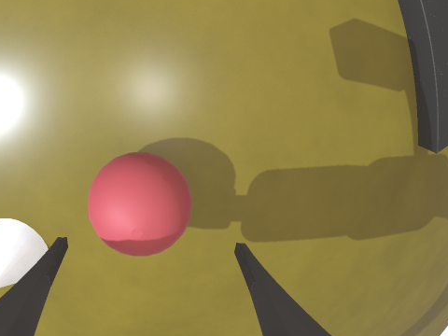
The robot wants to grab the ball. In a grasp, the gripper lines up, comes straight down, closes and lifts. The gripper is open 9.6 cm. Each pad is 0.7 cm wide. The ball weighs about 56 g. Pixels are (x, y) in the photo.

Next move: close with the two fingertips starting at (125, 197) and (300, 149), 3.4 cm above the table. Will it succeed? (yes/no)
no
